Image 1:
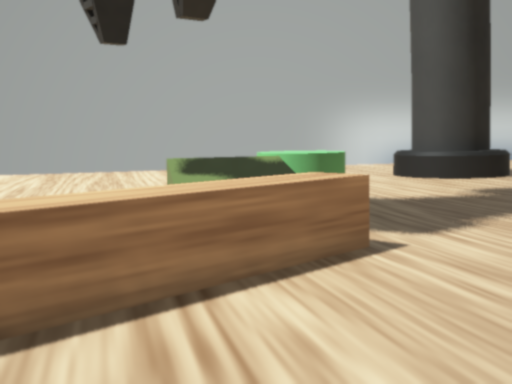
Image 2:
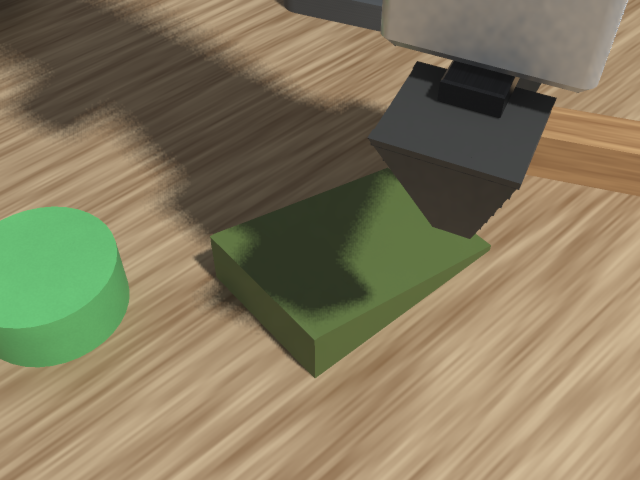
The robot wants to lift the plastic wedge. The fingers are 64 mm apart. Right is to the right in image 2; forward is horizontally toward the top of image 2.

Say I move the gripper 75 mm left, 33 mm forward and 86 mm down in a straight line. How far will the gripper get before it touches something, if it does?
About 74 mm
